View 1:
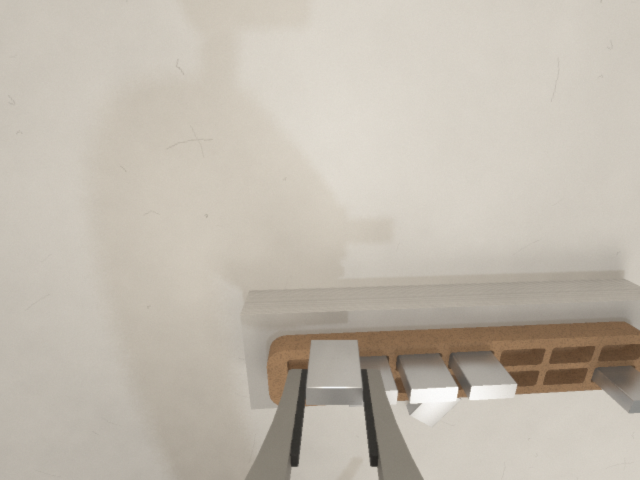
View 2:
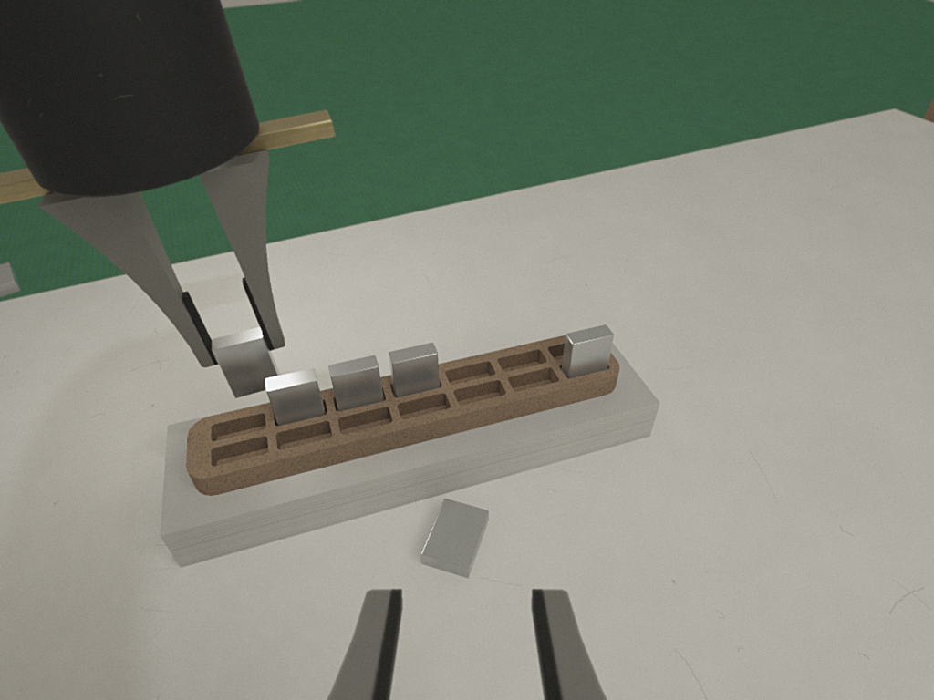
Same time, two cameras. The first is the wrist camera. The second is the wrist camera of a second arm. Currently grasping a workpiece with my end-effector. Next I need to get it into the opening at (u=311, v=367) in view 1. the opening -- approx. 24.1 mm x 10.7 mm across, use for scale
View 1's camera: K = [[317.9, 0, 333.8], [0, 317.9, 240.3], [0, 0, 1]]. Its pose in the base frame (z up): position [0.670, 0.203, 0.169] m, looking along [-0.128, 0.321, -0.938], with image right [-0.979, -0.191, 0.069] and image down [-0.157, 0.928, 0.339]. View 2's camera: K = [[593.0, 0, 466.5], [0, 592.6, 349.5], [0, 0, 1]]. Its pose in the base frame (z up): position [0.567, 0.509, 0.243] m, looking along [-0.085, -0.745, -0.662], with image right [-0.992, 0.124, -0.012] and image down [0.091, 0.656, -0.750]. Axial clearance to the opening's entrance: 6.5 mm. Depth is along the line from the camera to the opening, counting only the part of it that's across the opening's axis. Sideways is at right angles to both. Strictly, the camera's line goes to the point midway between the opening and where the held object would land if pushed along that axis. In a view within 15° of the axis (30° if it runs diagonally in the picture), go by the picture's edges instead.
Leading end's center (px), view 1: (334, 347)
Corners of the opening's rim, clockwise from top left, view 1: (286, 360), (334, 357), (334, 374), (287, 377)
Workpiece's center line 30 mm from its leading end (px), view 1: (334, 396)
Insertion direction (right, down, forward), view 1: [-0.07, -0.34, 0.94]
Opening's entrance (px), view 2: (238, 426)
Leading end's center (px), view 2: (258, 386)
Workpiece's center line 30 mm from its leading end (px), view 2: (236, 338)
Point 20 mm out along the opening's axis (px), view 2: (226, 396)
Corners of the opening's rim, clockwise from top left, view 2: (210, 424), (264, 412), (266, 429), (211, 442)
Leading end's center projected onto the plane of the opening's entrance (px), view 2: (261, 395)
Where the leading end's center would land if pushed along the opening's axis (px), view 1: (333, 338)

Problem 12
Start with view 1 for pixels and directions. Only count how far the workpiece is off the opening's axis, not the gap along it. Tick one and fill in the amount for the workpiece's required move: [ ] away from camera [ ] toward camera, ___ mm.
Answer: Away from camera, 16.7 mm

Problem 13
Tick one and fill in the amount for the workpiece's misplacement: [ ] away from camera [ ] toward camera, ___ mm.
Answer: Toward camera, 16.7 mm

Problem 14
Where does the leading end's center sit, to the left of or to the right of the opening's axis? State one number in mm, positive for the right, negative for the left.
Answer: +11.8

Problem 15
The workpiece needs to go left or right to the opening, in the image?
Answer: Left

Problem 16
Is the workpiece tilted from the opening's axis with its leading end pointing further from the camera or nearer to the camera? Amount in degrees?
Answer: Further, 2°

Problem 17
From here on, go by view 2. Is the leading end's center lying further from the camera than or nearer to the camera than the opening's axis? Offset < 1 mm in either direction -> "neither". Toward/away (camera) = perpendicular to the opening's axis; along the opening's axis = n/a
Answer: Further

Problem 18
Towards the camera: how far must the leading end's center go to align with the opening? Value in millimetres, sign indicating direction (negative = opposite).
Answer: +14.6
